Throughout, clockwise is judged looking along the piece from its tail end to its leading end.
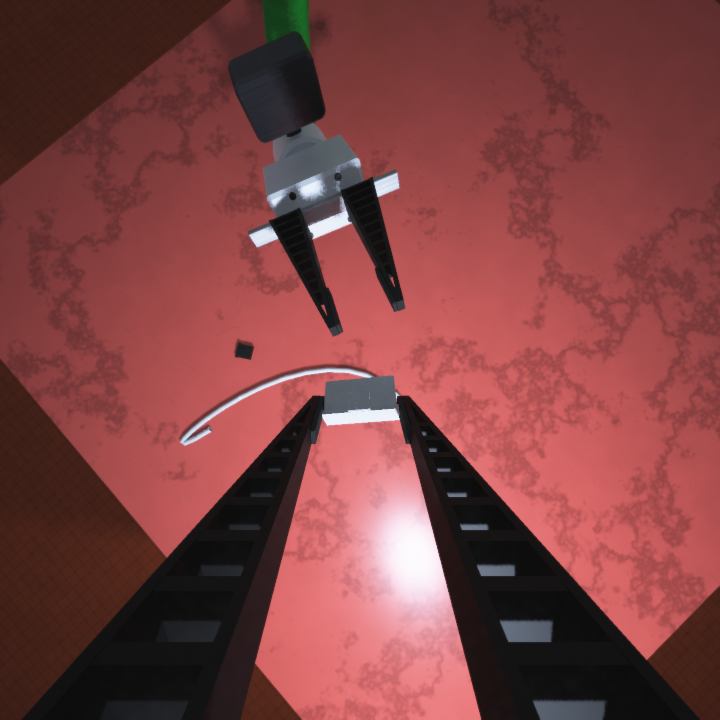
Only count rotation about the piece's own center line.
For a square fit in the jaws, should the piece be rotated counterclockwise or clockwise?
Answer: Clockwise
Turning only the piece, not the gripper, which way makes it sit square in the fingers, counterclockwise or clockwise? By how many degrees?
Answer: 9° clockwise
